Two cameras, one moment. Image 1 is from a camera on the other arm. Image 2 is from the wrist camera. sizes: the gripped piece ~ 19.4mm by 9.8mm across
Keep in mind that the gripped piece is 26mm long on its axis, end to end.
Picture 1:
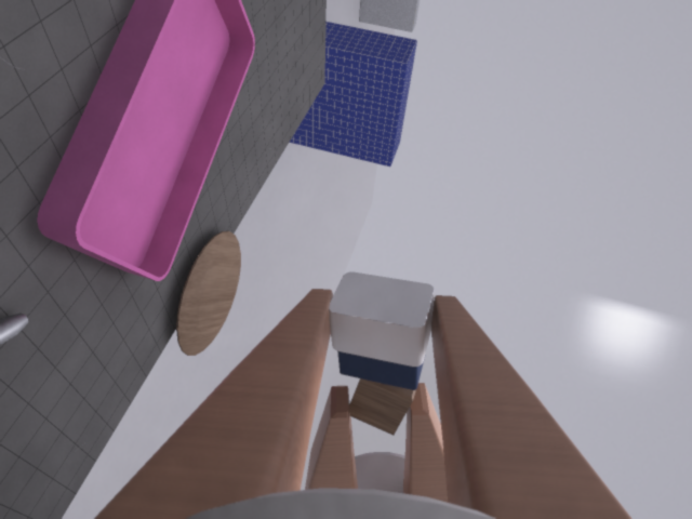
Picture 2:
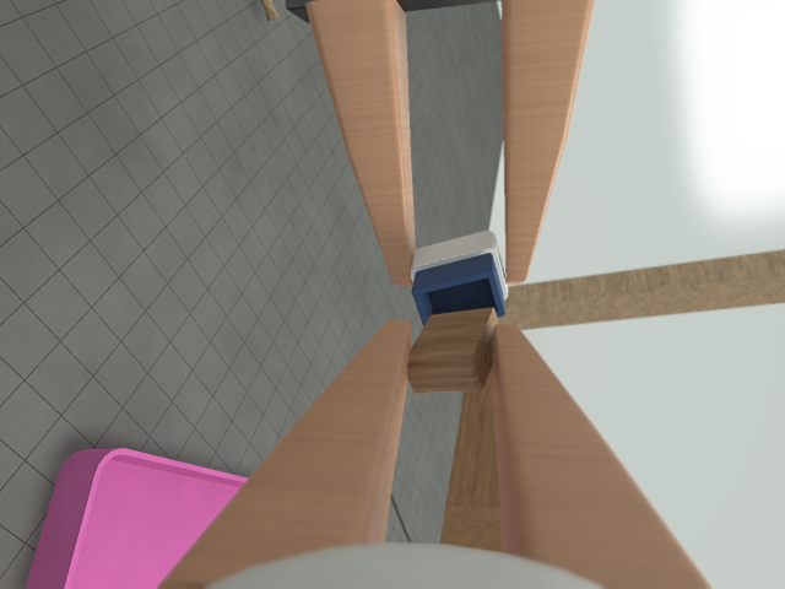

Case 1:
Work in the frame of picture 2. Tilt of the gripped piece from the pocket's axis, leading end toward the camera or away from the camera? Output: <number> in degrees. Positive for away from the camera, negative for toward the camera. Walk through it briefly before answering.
Leading end at [467, 324]
20 mm back along its center line: [447, 365]
If it were straight, that would be at [467, 362]
The difference has a component of 4.9 px away from the camera
At about 3.24 px/mm, that's 4.9 / 3.24 = 1.5 mm
Its tail end leans asin(1.5 / 20) = 4° that way, so its leading end points toward the camera
So: -4

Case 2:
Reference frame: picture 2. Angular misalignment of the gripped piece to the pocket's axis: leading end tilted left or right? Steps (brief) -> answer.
Leading end at [467, 324]
20 mm back along its center line: [447, 365]
If it were straight, that would be at [467, 362]
The difference has a component of 20.4 px left
At about 3.88 px/mm, that's 20.4 / 3.88 = 5.3 mm
Its tail end leans asin(5.3 / 20) = 15° that way, so its leading end points right
So: Right

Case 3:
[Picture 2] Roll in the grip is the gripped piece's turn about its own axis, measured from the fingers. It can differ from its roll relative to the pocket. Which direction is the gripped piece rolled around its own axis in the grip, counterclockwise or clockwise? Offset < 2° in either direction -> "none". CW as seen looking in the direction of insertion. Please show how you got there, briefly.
Across its leading end, its midline runs from [439, 327] to [496, 321]
Square in the fingers, that would run from [438, 318] to [497, 330]
So it's rolled about 20° counterclockwise
So: Counterclockwise

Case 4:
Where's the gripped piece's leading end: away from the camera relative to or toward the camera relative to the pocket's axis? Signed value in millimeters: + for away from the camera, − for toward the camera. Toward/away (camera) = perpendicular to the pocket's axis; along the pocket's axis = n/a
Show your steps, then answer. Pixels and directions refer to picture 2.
Picture 2: leading end at [467, 324], pocket at [458, 303]
Picture 1: leading end at [390, 377], pocket at [383, 364]
Let g be the gap along the axis, d the offset away from picture 2's camera, and s the offset to the right in picture 2
s ≈ 2.6 mm
In picture 2 it looks 6.1 mm out along the axis: 0.46 g + 0.89 d - 0.01 s = 6.1
In picture 1 it looks 4.6 mm out along the axis: 0.65 g - 0.76 d = 4.6
Solving: g = 9.4 mm, d = 2.0 mm
So: 2.0
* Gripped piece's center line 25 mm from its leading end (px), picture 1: [373, 414]
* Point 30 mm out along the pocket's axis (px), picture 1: [384, 417]
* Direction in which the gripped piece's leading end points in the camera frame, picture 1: [0.20, -0.72, -0.67]
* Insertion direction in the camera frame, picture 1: [-0.06, -0.79, -0.61]
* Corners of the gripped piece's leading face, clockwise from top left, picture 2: [435, 315], [492, 308], [500, 333], [443, 338]
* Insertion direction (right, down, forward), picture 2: [0.11, -0.44, 0.89]
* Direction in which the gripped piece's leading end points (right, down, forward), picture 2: [0.37, -0.49, 0.79]
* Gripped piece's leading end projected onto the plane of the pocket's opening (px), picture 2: [467, 309]
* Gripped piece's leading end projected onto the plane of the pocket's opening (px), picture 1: [390, 359]

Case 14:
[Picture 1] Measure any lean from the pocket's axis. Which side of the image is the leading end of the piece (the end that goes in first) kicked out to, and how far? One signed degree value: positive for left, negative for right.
-15°

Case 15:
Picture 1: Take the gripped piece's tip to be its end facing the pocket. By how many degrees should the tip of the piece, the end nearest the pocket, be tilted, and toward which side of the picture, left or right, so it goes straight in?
15° to the left
